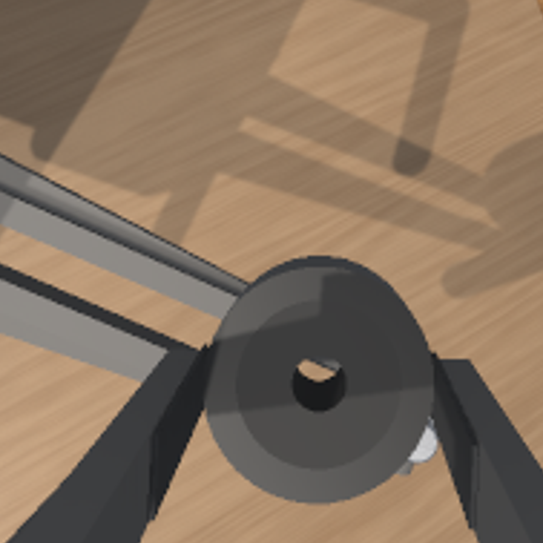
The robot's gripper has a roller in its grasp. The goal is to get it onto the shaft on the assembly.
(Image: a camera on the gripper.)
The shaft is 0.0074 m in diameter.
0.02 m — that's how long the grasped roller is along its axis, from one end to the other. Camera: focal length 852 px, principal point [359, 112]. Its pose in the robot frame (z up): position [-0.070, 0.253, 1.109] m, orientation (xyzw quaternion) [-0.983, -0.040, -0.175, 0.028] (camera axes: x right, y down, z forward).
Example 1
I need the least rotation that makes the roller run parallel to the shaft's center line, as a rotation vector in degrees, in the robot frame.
[-1, -1, 0]
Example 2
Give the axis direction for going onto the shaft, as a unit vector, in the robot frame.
[0.31, -0.03, -0.95]
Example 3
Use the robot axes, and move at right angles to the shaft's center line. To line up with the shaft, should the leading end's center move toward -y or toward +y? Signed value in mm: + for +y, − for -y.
-15.4
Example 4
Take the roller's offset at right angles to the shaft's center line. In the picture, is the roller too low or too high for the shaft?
It's too high in the picture.
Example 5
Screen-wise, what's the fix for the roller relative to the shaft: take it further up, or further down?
Take it further down on the screen.
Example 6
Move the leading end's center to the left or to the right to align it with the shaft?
right
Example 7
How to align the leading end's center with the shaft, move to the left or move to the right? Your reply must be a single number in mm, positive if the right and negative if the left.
+17.5
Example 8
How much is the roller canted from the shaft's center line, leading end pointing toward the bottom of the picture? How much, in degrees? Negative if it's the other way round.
-1
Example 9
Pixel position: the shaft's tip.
[418, 442]
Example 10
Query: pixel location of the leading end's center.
[319, 356]
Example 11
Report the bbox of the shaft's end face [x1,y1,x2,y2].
[400, 424, 436, 461]
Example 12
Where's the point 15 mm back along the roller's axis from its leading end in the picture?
[319, 376]
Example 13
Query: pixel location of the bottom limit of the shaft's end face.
[418, 461]
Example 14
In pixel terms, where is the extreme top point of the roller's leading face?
[319, 255]
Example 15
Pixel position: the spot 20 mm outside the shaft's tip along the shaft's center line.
[432, 480]
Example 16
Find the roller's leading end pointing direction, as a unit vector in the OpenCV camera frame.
[-0.05, 0.08, 1.00]
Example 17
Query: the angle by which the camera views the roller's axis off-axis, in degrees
11 degrees
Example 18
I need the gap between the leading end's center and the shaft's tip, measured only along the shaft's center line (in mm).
8.4 mm
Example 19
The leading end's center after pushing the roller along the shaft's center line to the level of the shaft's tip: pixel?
[319, 347]
